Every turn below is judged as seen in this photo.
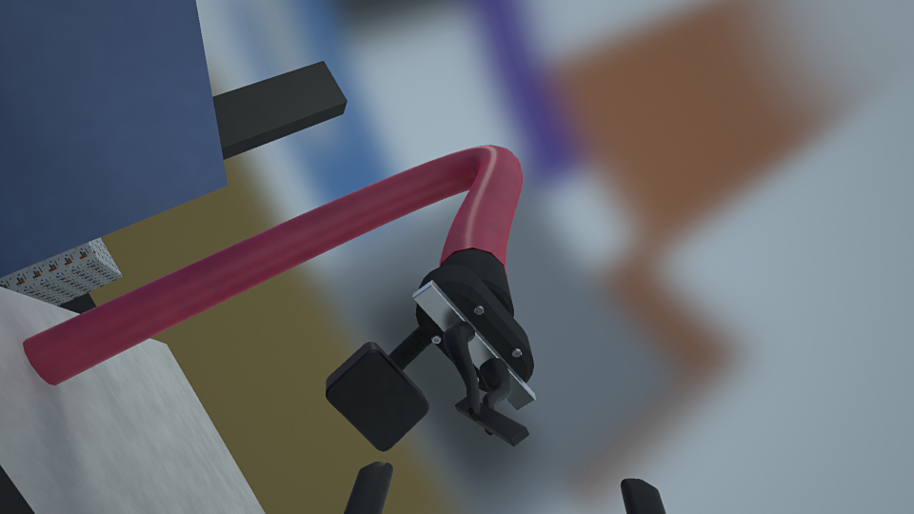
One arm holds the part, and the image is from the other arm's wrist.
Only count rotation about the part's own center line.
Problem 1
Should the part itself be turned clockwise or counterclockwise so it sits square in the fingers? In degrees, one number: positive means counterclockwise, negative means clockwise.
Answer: 17
